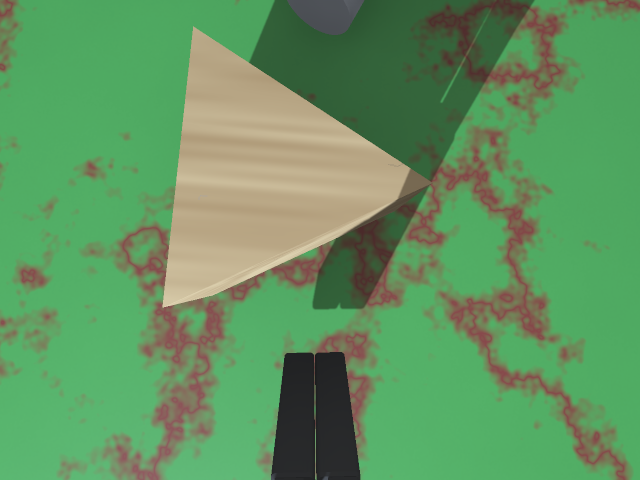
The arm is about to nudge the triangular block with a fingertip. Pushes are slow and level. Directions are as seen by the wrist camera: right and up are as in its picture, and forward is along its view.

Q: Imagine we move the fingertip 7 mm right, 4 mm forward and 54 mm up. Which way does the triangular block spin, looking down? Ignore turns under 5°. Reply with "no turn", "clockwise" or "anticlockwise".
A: anticlockwise

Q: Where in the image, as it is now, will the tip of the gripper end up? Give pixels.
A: (341, 162)

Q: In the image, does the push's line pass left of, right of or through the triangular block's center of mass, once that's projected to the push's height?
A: Right of it
